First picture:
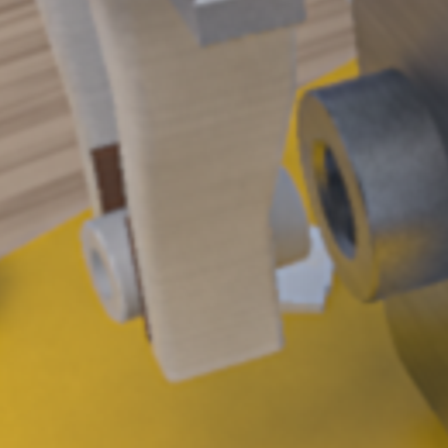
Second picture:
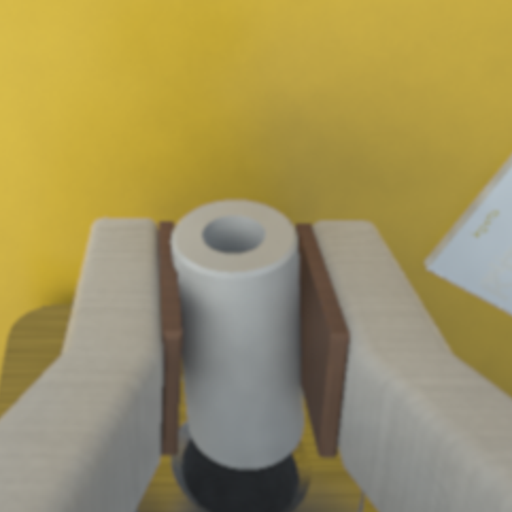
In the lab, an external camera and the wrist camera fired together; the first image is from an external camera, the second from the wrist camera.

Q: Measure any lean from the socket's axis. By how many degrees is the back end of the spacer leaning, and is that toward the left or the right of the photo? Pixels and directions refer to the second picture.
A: 6°, toward the left.

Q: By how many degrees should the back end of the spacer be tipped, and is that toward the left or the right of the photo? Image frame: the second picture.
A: 6°, toward the right.

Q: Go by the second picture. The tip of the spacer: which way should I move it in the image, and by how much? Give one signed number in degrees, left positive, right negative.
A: 6°

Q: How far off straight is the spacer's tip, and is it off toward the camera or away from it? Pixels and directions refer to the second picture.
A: 2°, away from the camera

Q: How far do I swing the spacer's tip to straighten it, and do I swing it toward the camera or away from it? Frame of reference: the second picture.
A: 2°, toward the camera

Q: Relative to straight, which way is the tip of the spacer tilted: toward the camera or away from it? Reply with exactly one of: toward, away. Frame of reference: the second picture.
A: away
